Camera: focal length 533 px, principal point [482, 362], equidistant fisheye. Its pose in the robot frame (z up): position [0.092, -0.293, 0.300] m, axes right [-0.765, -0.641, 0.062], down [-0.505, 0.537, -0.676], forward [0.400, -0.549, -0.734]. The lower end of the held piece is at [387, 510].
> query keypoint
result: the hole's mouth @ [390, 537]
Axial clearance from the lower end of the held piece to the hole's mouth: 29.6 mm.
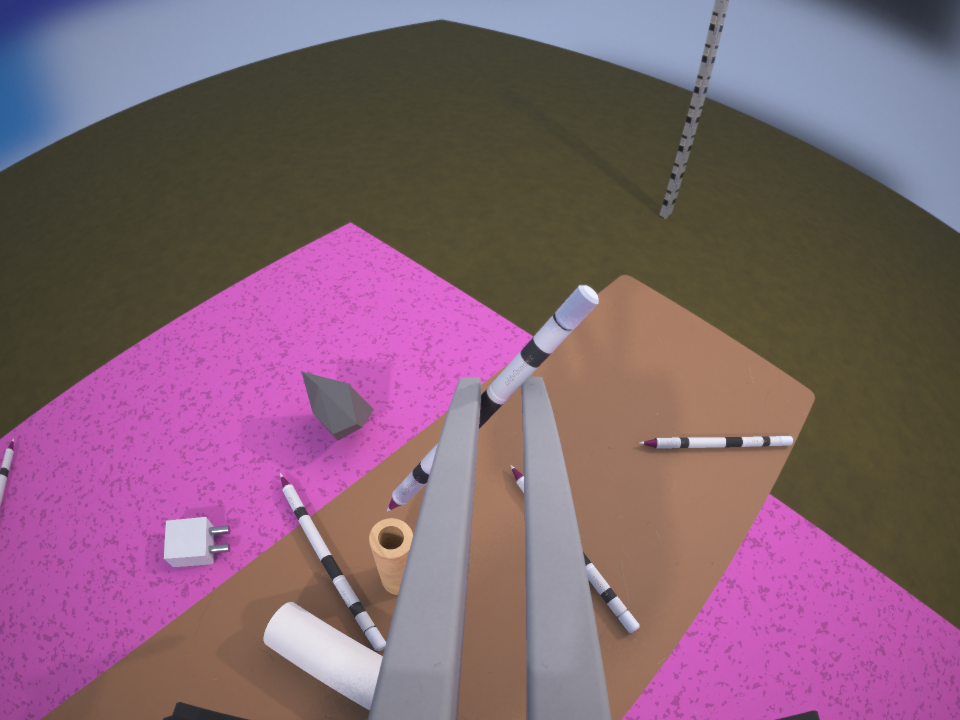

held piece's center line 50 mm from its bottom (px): [449, 445]
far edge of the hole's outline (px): [388, 526]
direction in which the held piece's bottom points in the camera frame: [-0.55, 0.64, 0.54]
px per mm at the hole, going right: 2.2
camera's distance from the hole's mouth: 25.0 cm
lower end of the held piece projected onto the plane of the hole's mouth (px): [393, 539]
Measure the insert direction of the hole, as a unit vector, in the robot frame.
[0.00, 0.00, -1.00]
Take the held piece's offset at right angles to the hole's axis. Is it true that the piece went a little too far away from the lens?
No
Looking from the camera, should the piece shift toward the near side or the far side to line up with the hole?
Far side
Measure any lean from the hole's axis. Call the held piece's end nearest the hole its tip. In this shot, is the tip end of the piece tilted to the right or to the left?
It's tilted to the left.
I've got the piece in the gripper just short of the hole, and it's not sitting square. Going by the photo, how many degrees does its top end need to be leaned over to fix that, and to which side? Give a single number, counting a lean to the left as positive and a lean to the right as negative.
30.4°
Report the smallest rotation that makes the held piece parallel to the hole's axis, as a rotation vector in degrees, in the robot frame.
[-24, 19, 0]
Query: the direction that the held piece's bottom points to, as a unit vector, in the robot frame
[0.31, 0.40, -0.86]
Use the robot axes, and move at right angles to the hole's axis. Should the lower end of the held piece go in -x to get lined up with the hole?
no
